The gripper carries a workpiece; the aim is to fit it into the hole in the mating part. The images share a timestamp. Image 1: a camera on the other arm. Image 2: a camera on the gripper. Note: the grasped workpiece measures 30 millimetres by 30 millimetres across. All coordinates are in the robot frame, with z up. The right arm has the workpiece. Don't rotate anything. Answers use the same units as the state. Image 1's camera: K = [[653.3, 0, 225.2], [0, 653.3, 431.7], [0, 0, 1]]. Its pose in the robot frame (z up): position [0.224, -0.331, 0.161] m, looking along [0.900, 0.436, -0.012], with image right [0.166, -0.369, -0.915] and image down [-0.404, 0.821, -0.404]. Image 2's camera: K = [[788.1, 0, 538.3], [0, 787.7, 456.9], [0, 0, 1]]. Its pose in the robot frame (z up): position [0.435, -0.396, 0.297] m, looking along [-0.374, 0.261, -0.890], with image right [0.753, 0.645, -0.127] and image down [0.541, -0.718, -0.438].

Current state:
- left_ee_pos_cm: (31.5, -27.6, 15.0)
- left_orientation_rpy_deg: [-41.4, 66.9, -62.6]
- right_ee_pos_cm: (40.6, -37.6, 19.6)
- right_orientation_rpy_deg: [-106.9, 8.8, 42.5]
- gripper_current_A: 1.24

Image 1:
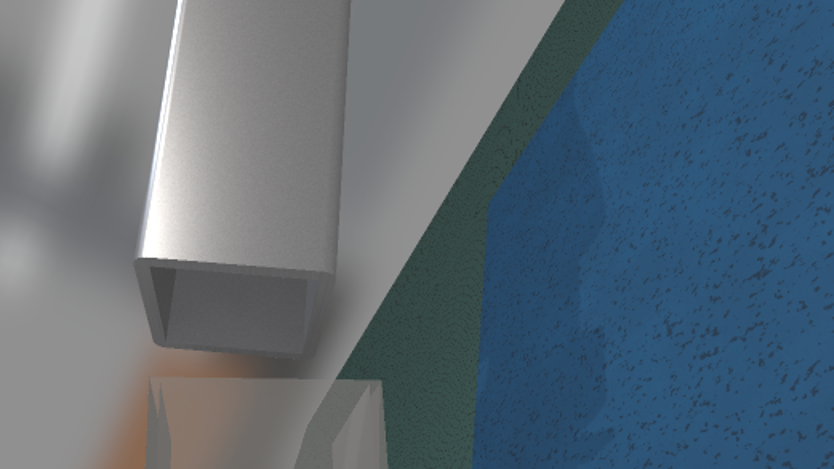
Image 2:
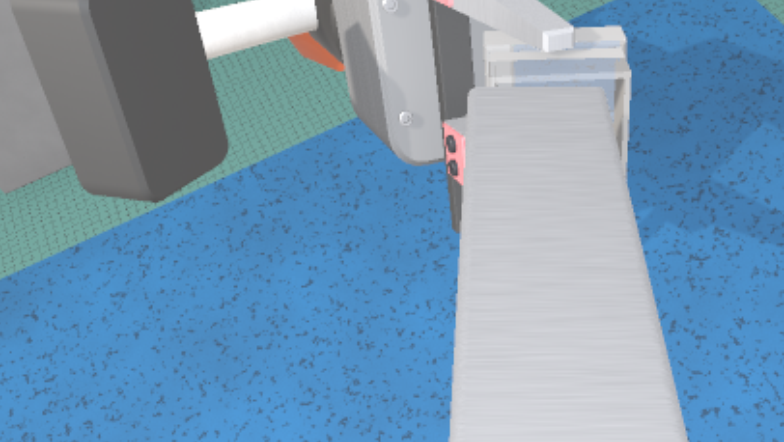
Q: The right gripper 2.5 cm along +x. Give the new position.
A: (43.1, -37.6, 19.6)
